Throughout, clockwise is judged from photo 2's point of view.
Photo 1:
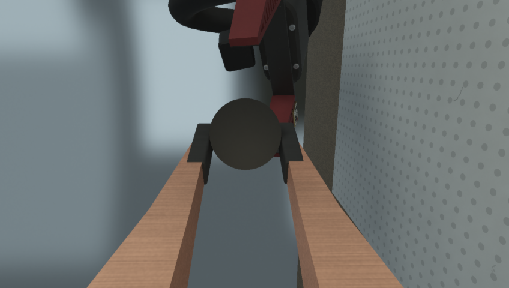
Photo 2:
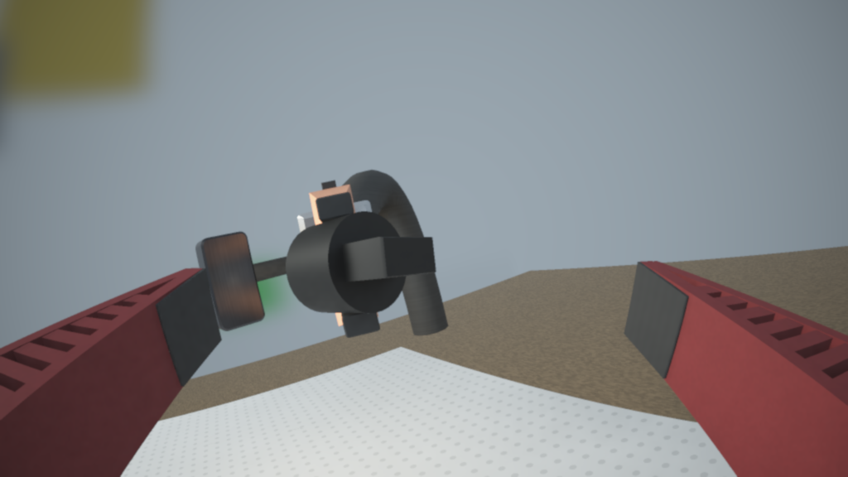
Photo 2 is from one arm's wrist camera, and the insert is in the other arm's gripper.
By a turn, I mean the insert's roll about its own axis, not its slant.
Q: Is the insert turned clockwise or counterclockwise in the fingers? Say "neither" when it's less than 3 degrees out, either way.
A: Clockwise
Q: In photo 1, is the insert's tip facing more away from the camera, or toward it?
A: Away
